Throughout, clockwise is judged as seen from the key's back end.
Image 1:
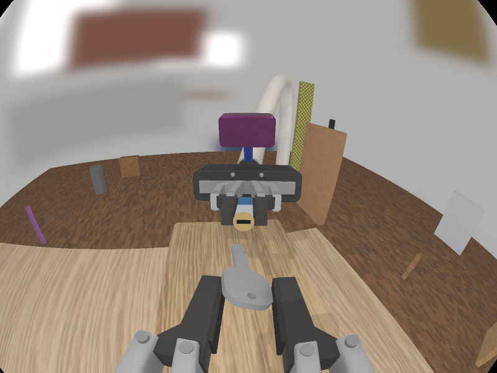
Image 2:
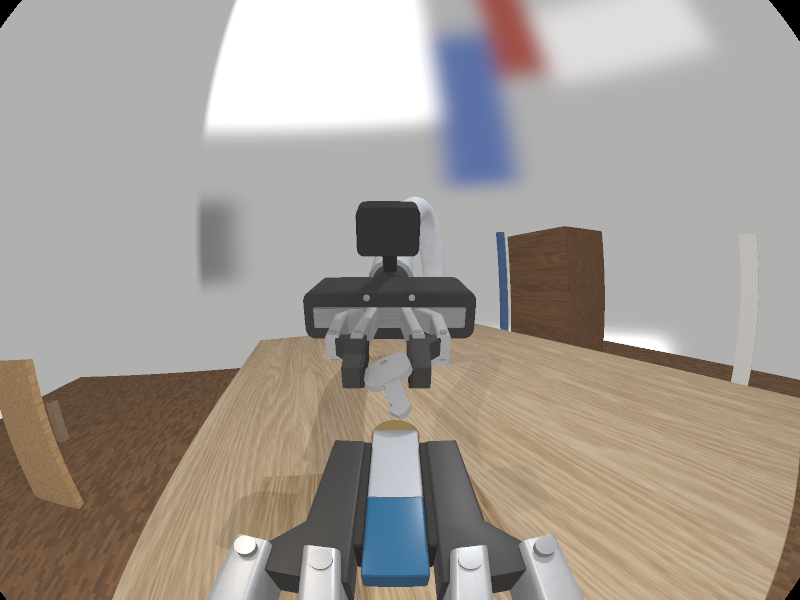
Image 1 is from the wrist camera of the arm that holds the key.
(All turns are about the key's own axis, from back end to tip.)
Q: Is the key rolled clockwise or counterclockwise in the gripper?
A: Clockwise
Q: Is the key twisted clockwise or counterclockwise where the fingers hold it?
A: Clockwise
